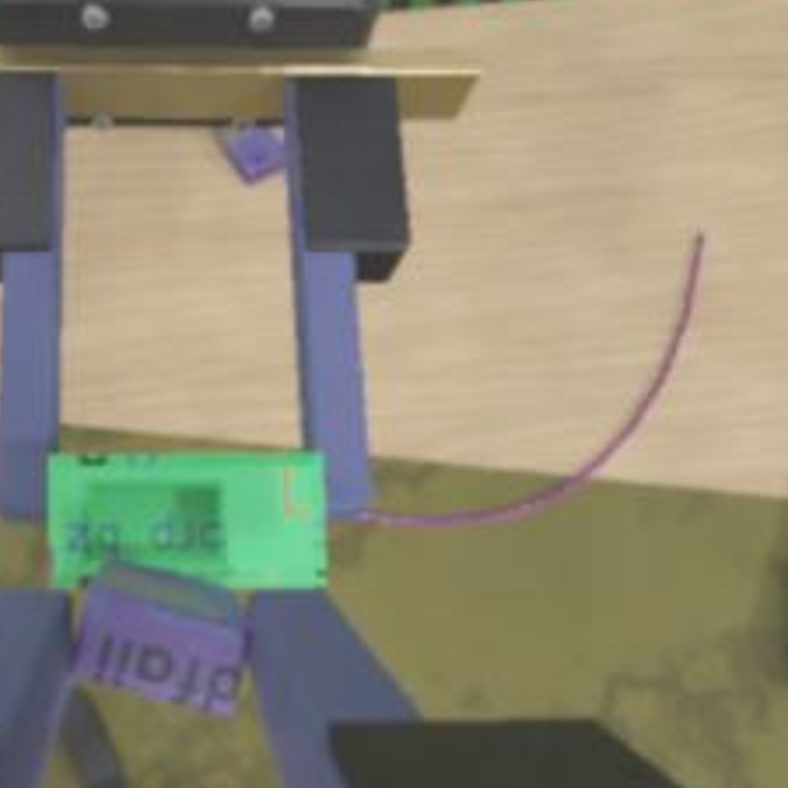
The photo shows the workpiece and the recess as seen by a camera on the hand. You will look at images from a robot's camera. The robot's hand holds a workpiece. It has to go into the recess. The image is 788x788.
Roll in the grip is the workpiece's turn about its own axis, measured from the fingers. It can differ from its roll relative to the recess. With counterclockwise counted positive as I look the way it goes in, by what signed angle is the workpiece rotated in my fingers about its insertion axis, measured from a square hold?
-16°
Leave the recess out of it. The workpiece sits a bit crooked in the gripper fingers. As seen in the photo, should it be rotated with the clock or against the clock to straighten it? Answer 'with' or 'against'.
against
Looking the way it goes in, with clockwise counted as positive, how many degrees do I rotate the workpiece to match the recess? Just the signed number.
-16
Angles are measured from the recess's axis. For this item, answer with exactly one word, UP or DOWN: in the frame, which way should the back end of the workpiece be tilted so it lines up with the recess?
UP
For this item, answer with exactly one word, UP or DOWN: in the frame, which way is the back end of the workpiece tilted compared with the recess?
DOWN
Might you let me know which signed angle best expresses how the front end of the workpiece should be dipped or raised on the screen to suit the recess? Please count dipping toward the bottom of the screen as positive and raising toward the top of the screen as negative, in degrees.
+5°
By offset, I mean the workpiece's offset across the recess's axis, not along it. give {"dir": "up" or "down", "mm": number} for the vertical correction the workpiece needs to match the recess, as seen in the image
{"dir": "up", "mm": 14}
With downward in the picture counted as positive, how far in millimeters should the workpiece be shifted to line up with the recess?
-14 mm
